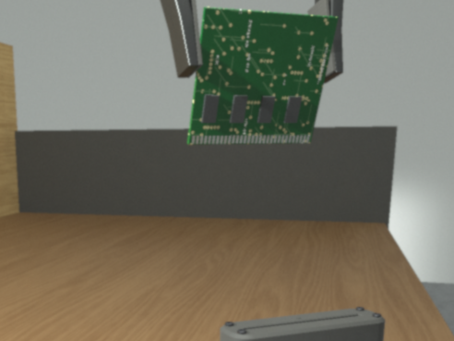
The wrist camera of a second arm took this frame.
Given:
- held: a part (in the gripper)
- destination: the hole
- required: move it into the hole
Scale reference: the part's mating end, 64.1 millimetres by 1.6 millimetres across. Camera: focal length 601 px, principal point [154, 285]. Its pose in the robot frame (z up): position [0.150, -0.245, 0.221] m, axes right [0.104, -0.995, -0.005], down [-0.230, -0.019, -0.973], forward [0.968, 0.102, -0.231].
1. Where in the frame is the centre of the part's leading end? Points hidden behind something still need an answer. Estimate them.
[251, 143]

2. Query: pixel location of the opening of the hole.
[303, 321]

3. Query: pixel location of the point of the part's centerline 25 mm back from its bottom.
[260, 87]

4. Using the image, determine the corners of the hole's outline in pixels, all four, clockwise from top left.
[241, 327], [358, 313], [361, 315], [244, 329]

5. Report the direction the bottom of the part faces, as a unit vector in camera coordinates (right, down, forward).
[-0.09, 0.87, 0.48]

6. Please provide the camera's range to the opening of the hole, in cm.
29.9 cm

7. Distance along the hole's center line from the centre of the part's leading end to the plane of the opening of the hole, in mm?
83.4 mm

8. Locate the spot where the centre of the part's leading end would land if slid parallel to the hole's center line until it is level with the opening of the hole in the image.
[245, 316]

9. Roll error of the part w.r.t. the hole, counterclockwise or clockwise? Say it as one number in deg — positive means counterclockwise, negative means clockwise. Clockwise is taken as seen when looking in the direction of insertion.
1.0

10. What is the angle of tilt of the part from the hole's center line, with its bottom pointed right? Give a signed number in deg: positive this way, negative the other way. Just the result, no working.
-8.6

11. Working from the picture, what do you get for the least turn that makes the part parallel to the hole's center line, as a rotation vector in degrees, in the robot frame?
[-7, 15, 0]

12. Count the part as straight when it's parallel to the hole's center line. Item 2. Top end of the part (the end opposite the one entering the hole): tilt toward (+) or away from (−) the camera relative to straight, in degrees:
14.3°

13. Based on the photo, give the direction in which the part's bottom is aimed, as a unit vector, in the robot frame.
[0.26, 0.12, -0.96]

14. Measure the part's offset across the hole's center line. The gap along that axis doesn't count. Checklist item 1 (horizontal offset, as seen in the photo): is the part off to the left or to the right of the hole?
Left

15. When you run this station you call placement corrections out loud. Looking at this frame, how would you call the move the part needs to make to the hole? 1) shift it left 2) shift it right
2
